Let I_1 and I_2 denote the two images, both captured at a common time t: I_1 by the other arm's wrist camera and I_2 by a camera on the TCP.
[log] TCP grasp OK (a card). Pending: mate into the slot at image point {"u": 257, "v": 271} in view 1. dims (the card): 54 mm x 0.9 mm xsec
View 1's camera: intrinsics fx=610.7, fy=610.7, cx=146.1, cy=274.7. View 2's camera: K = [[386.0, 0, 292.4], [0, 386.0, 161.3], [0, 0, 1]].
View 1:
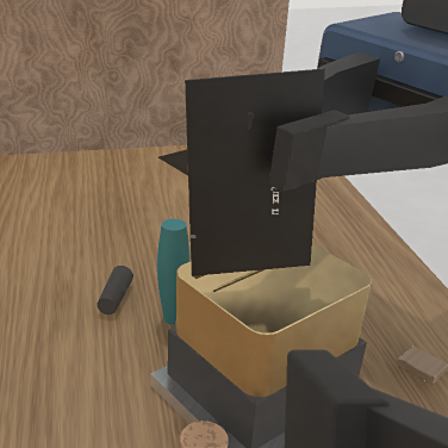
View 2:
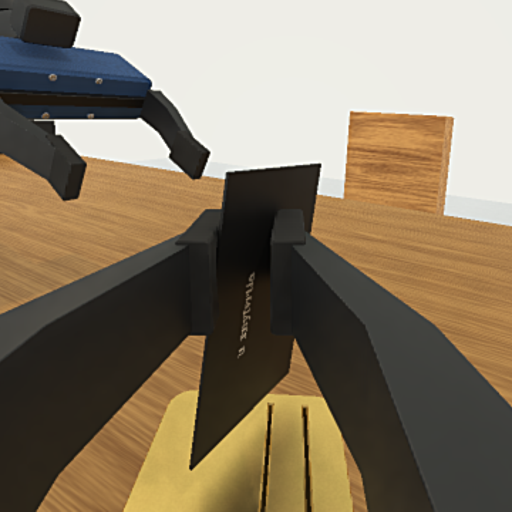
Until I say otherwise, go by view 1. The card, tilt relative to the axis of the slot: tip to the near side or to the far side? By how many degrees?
Near side, 4°
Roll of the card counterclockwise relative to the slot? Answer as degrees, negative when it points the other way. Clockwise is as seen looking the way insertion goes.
-30
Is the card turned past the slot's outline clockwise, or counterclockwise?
clockwise
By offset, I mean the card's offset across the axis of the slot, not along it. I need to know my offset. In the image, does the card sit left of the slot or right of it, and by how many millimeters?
Left of it, 2.9 mm
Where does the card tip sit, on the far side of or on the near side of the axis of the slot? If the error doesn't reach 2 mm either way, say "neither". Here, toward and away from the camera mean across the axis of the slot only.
Near side
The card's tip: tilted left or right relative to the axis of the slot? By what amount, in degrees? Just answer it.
Right, 4°
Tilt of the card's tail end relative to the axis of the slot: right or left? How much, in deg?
Left, 4°
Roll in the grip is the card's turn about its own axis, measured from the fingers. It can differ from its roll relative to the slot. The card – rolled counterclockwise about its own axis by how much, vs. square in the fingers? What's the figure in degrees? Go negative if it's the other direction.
-30
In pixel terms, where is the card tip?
[251, 270]
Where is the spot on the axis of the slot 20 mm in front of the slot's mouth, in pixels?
[261, 234]
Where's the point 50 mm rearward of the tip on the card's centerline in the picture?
[253, 164]
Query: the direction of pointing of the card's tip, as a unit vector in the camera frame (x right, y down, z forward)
[0.07, 0.87, 0.49]
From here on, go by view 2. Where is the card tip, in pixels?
[247, 413]
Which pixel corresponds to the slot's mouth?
[265, 469]
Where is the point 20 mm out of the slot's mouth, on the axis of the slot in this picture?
[269, 411]
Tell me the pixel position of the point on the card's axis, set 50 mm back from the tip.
[267, 275]
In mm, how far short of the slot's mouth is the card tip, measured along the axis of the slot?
8.8 mm
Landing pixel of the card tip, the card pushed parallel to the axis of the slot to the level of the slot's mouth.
[246, 436]
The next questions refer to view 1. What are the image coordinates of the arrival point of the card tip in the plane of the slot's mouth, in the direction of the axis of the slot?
[249, 286]
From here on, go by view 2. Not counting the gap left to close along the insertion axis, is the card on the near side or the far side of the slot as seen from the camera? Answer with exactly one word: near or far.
far
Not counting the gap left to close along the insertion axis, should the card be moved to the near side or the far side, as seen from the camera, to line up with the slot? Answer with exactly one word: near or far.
near
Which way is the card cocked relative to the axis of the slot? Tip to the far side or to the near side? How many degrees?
0°
